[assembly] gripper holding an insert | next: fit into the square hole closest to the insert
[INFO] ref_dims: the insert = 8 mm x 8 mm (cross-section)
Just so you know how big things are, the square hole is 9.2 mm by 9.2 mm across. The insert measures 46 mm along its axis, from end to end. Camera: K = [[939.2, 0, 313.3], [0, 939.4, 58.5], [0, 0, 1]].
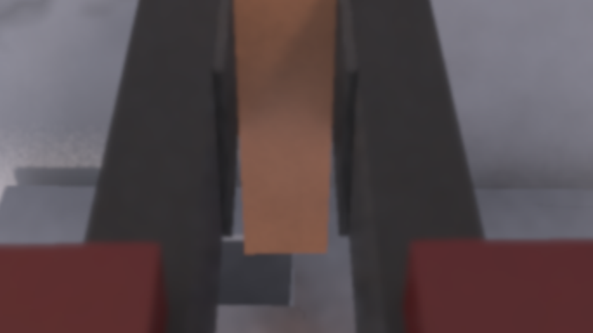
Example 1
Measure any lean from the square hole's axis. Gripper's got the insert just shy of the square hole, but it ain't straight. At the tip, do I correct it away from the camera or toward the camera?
Toward

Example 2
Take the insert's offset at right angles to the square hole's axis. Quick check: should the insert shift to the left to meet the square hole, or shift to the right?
It should shift to the left.

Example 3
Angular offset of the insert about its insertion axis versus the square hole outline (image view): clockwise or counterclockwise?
counterclockwise

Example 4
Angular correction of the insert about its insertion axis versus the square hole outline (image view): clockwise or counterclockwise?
clockwise
